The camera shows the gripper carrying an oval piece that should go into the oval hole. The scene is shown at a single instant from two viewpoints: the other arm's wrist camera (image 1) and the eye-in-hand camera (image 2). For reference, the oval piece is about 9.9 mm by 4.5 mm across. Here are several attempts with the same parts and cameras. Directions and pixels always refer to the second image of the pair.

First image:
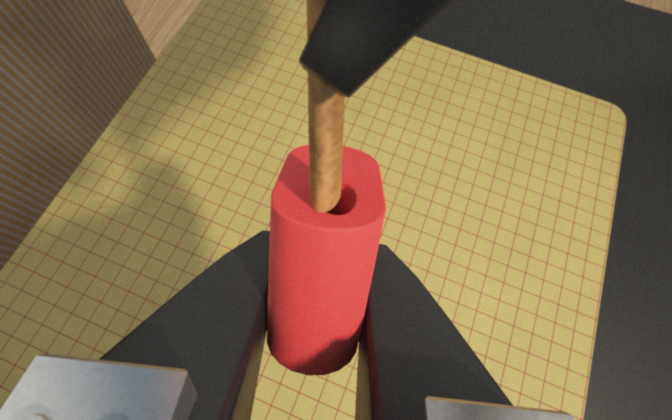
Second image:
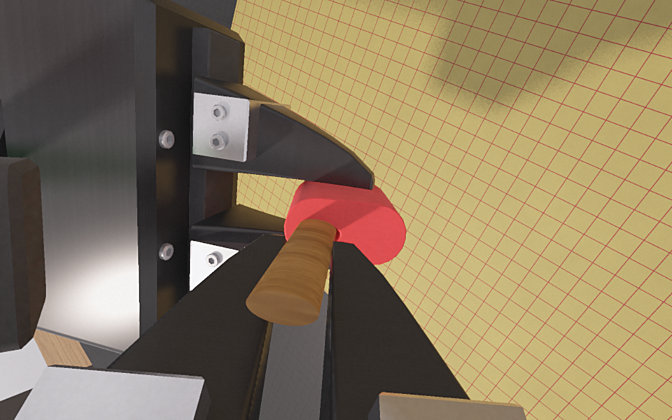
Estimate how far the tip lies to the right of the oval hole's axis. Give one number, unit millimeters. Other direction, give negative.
-1
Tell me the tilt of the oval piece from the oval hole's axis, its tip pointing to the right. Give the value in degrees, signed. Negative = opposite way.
5
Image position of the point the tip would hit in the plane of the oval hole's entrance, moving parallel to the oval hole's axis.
[317, 227]

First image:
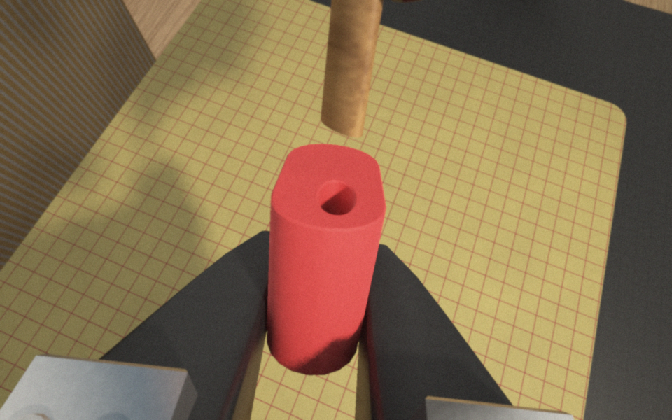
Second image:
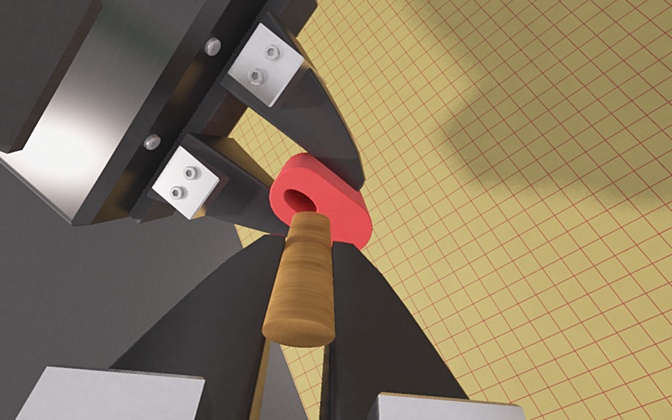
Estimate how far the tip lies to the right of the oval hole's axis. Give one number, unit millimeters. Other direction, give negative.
4
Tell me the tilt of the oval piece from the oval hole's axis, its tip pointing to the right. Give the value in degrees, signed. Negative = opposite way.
0
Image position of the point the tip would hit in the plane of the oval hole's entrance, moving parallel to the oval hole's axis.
[312, 209]

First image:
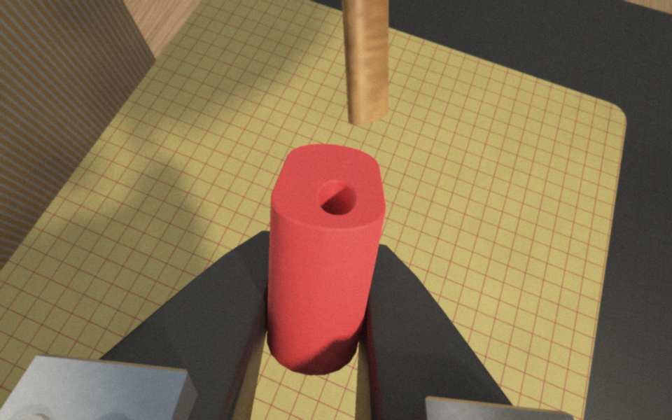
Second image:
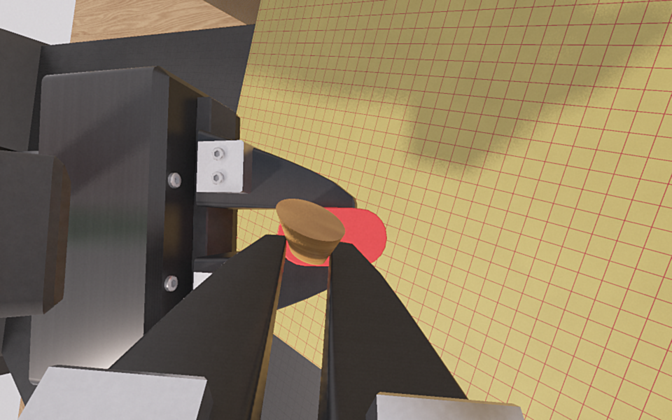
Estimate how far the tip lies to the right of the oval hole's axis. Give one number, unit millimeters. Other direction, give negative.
0
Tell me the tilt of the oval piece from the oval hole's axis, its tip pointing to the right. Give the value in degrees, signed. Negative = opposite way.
-3
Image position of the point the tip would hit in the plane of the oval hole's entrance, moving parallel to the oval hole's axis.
[309, 250]
